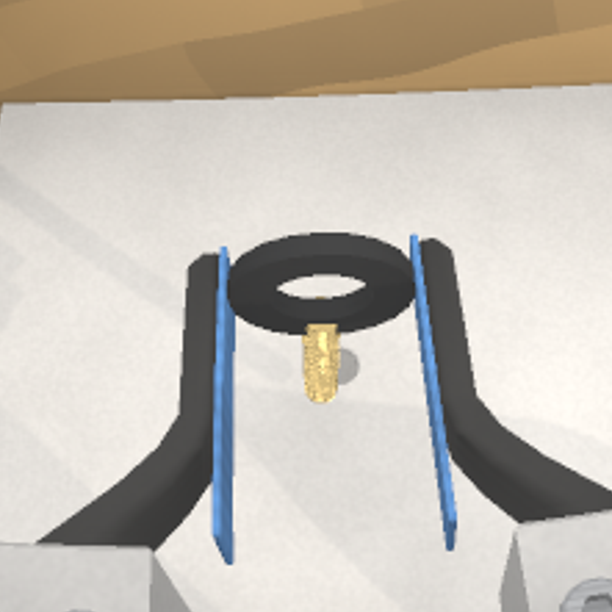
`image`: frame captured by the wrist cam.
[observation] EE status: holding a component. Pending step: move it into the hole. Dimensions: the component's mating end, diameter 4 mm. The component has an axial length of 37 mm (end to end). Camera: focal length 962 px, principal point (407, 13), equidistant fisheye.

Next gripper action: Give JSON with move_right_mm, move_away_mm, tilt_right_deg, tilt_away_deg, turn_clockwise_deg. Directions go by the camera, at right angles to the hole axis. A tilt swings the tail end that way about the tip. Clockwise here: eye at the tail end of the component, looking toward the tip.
{"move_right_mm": 2.1, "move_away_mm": 4.1, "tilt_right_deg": -1, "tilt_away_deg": 1, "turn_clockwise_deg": 0}

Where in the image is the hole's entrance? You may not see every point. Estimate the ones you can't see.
(337, 364)

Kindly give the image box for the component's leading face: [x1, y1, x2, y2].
[304, 374, 336, 403]

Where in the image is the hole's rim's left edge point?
(317, 364)

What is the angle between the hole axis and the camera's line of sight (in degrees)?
23

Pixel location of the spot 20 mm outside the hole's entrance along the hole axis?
(338, 292)

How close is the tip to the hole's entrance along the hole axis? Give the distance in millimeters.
2.1 mm

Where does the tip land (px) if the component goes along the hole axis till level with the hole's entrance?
(321, 395)
